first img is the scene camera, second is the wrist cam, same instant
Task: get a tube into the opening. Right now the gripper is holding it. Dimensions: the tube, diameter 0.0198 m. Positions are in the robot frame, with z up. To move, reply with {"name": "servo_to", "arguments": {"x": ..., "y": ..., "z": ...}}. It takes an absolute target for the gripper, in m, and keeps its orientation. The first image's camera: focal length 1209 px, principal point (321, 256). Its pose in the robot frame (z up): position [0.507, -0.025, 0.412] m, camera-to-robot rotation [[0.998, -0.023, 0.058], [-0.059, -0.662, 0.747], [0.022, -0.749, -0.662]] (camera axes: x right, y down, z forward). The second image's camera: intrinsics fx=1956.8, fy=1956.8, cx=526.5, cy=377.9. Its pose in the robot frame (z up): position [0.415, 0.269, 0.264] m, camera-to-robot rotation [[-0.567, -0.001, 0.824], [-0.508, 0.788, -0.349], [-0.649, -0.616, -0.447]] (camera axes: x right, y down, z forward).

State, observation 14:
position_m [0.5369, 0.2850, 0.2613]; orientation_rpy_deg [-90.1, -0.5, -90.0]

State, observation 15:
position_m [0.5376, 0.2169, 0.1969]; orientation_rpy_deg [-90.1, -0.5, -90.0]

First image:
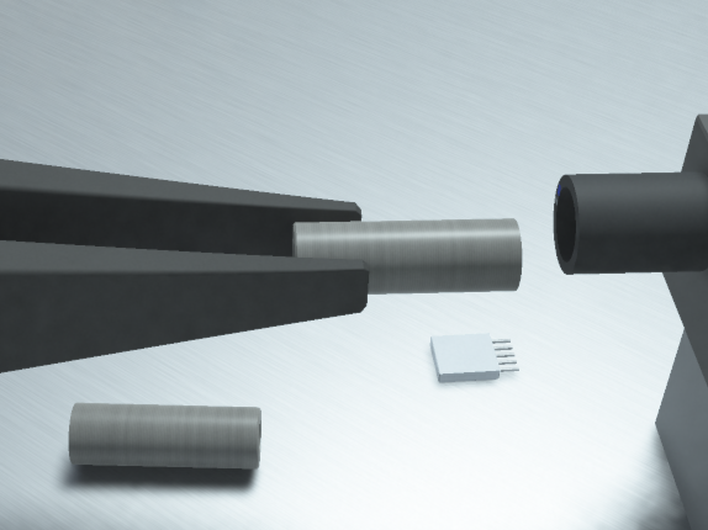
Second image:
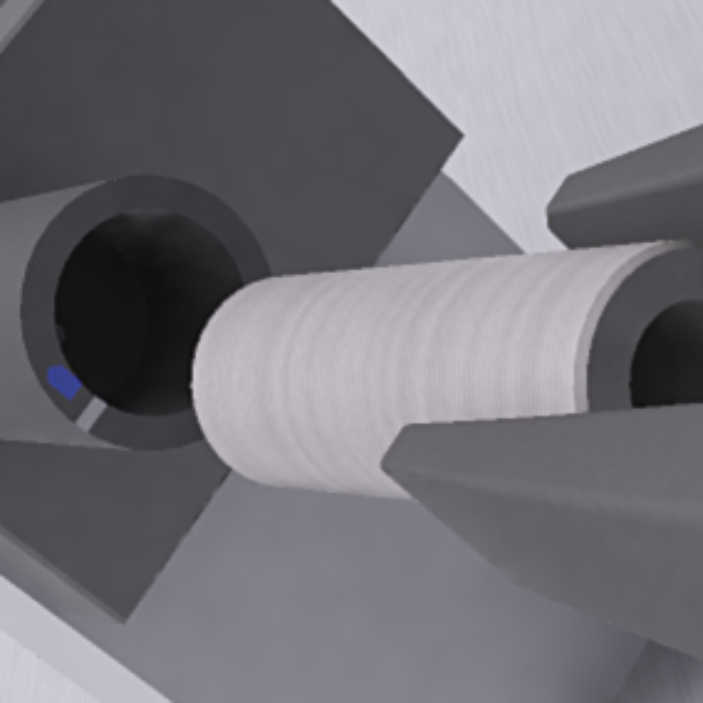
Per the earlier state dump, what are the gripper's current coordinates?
[0.5376, 0.2169, 0.1969]
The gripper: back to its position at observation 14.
{"name": "servo_to", "arguments": {"x": 0.5369, "y": 0.2850, "z": 0.2613}}
